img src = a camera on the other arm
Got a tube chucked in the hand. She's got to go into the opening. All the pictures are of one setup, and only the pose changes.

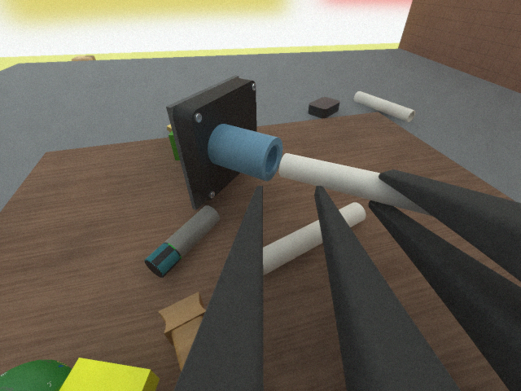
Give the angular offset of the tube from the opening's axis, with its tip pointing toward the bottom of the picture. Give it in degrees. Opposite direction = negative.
+3

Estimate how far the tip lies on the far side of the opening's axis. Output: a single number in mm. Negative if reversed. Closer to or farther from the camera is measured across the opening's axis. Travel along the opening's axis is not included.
-2

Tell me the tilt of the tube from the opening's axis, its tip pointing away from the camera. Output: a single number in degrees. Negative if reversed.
+2

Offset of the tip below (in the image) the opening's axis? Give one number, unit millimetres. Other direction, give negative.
+1

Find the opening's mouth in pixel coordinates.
(272, 159)

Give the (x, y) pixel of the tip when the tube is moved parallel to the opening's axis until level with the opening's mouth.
(271, 161)

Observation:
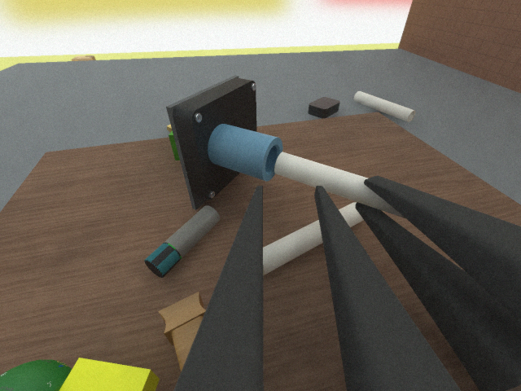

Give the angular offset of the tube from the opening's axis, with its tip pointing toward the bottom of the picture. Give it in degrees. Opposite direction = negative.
-1

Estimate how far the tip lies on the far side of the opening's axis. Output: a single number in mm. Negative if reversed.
+7

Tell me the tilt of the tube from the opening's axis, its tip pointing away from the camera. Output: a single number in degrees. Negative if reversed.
-1

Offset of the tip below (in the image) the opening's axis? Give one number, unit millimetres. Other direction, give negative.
+1

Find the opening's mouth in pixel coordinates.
(272, 159)

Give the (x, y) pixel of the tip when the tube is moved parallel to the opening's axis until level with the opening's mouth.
(275, 162)

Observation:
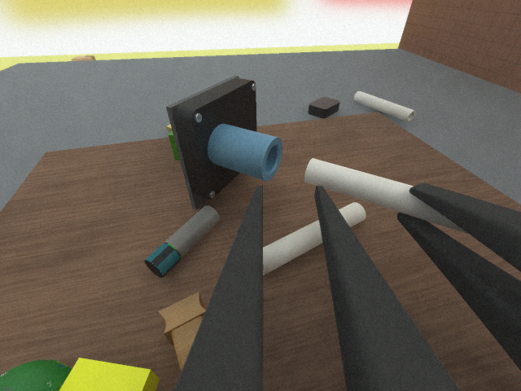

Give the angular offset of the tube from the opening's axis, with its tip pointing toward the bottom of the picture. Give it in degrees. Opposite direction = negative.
0

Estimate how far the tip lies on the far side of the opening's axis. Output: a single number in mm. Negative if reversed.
+1

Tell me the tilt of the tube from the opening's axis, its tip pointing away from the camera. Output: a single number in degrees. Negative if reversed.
0

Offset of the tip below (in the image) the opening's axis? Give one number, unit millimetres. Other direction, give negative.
0

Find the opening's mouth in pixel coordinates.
(272, 159)

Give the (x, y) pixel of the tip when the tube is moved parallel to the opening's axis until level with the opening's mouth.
(273, 159)
